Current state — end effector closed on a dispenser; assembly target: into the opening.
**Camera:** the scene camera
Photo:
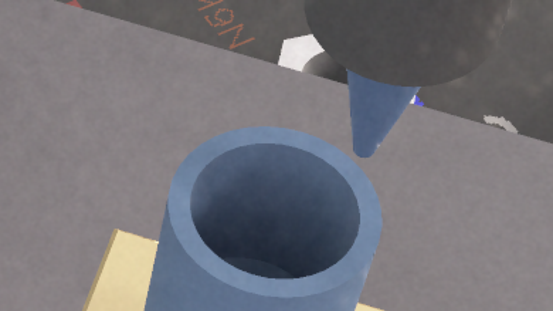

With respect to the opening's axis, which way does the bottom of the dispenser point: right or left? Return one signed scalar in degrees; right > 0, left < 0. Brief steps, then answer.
Bottom at x=363, y=149
10 mm back along its center line: x=382, y=83
If it were straight, that would be at x=385, y=82
The difference has a component of 2.5 px left
At about 10.9 px/mm, that's 2.5 / 10.9 = 0.2 mm
Its top leans asin(0.2 / 10) = 1° that way, so its bottom points right
Answer: 1
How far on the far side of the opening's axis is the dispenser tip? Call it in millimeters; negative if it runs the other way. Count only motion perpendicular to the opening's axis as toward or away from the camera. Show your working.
Bottom at x=363, y=149, opening at x=274, y=209
Gap along the axis ≈ 3.5 mm
Pushed straight in, it lands at x=356, y=171
Its miss has a component of 58.3 px away from the camera
Scale that way ≈ 8.03 px/mm
Offset = 58.3 / 8.03 = 7.3 mm
Answer: 7.3
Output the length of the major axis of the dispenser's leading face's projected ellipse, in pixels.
22
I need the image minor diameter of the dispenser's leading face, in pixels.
17
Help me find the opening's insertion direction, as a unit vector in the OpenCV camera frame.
[-0.01, 0.53, 0.85]
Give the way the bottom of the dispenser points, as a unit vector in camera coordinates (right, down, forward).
[0.02, 0.52, 0.85]
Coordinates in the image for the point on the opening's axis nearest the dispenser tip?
x=281, y=187
